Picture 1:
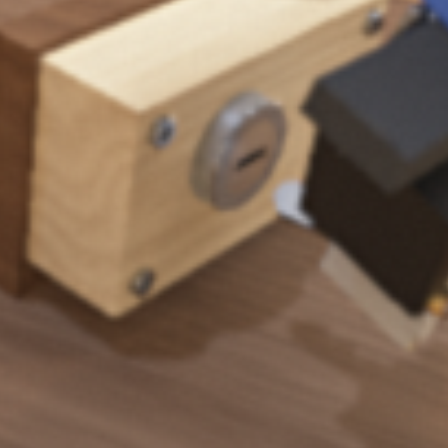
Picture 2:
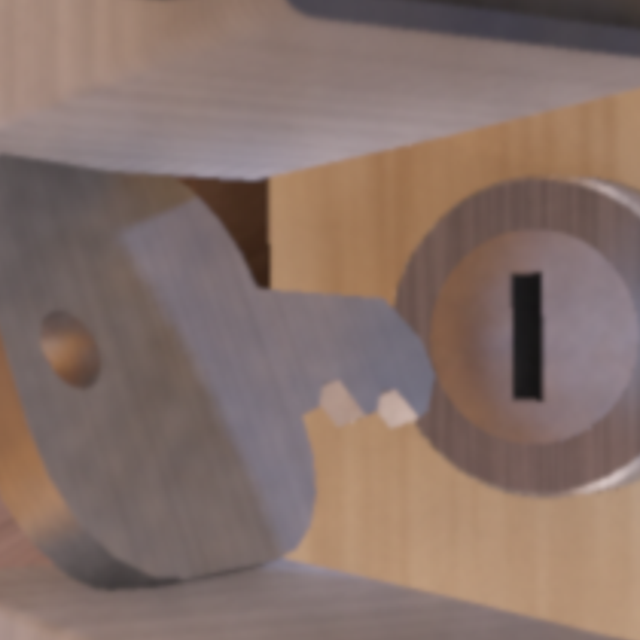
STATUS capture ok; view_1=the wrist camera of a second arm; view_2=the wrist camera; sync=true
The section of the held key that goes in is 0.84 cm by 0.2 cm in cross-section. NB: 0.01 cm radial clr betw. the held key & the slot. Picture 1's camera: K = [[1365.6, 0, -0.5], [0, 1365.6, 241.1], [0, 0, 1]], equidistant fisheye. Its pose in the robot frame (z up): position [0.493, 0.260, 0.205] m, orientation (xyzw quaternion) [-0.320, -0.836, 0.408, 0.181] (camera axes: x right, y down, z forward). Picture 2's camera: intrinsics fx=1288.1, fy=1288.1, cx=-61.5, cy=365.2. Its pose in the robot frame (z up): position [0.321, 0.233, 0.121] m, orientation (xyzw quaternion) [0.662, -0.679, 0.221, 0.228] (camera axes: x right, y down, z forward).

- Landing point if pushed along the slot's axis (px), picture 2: [464, 360]
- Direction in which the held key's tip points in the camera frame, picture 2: [0.72, 0.00, 0.69]
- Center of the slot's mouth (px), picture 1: [251, 158]
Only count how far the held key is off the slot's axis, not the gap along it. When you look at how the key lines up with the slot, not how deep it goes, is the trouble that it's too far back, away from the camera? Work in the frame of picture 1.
Yes
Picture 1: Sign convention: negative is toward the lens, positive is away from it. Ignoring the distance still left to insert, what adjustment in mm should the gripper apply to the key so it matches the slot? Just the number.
-4.1
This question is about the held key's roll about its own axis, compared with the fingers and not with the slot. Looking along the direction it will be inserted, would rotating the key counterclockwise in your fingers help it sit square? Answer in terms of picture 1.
No
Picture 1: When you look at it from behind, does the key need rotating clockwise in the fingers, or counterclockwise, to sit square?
clockwise
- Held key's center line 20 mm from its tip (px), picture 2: [251, 362]
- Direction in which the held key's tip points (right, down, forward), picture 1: [-0.66, -0.37, 0.65]
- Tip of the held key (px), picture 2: [414, 362]
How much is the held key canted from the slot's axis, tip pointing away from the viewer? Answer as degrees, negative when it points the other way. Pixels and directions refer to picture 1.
5.4
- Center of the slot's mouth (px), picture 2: [527, 336]
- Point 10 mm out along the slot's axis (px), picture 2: [444, 338]
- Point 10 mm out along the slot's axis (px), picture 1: [295, 183]
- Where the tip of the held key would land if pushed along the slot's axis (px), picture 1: [252, 176]
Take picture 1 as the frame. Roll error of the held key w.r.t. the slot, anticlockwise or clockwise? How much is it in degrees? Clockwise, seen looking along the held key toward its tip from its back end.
Anticlockwise, 22.1 deg
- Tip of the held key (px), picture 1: [279, 191]
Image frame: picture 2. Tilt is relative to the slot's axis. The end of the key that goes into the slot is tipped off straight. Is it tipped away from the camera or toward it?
away
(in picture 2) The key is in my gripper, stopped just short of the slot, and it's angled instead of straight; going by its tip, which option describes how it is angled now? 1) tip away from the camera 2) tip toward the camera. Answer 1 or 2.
1
